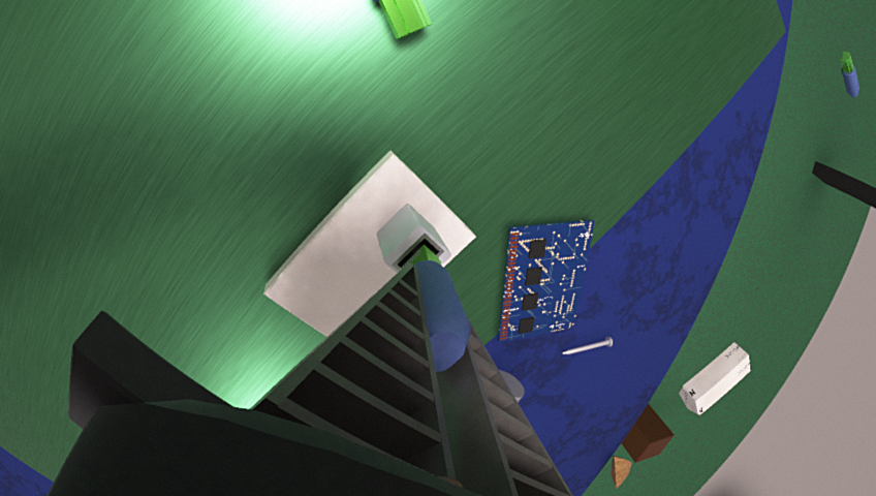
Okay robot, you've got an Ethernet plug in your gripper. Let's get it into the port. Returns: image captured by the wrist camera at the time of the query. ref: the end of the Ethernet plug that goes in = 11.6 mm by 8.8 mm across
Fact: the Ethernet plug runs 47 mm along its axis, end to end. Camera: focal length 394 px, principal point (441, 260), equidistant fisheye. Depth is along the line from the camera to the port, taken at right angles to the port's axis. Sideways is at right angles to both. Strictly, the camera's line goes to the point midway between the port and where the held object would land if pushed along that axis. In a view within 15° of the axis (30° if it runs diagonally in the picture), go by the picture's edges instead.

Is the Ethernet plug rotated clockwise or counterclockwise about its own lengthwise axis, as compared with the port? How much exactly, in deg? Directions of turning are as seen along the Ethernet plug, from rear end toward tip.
3 degrees counterclockwise
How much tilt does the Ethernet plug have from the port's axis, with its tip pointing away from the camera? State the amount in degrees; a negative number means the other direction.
7
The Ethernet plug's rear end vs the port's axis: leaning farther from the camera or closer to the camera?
Closer
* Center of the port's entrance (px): (418, 258)
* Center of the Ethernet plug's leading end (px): (418, 263)
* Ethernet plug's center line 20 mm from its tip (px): (425, 292)
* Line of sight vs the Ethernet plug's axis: 24 degrees
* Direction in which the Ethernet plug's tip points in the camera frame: [-0.15, -0.39, 0.91]
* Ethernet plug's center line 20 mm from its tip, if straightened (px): (433, 297)
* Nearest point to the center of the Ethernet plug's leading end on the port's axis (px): (419, 261)
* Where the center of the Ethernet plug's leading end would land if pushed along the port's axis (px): (416, 260)
